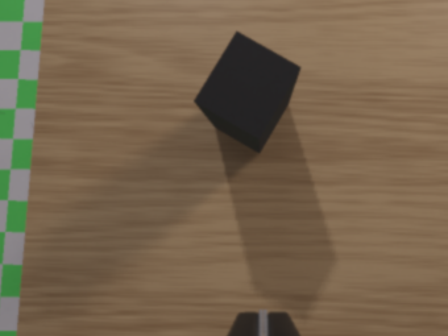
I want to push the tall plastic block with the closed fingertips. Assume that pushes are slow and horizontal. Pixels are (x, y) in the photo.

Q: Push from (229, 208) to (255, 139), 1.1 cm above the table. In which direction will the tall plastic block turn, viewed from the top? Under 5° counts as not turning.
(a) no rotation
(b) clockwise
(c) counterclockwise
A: c
